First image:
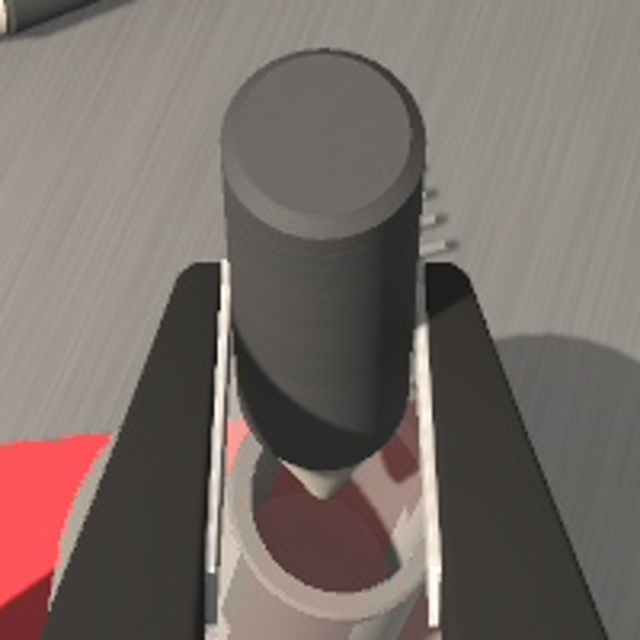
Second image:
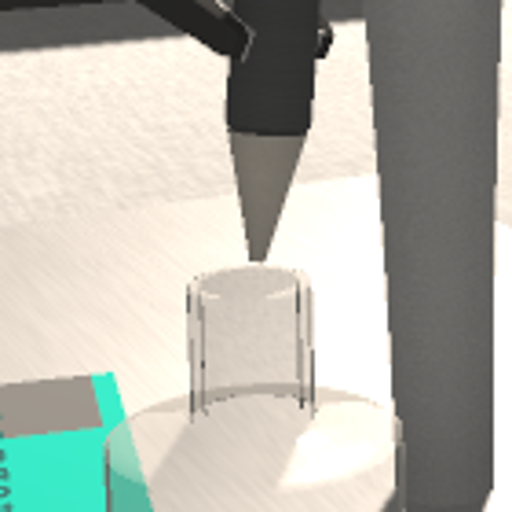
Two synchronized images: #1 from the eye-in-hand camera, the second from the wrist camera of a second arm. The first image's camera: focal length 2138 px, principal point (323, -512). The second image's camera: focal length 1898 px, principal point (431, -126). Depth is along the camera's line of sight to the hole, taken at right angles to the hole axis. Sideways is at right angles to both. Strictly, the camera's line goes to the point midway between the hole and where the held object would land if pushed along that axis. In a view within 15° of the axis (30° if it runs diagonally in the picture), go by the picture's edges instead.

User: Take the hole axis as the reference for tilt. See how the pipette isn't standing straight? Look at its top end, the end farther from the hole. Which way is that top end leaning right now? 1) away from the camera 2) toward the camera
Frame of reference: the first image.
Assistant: 2

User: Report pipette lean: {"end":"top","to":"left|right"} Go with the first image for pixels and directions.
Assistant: {"end":"top","to":"left"}

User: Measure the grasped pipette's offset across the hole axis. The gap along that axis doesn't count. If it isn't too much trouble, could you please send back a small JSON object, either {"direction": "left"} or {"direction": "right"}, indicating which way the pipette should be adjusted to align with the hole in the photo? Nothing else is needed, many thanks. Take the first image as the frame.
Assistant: {"direction": "right"}
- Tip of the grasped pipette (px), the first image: (323, 483)
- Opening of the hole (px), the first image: (338, 497)
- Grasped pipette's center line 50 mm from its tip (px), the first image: (323, 188)
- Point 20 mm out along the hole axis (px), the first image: (379, 398)
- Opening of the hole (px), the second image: (249, 282)
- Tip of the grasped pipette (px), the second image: (257, 261)
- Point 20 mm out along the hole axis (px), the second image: (244, 146)
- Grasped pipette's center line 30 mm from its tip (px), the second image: (273, 55)
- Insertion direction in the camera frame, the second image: [0.03, 1.00, 0.08]
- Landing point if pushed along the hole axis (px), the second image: (258, 279)
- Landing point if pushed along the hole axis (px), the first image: (318, 496)
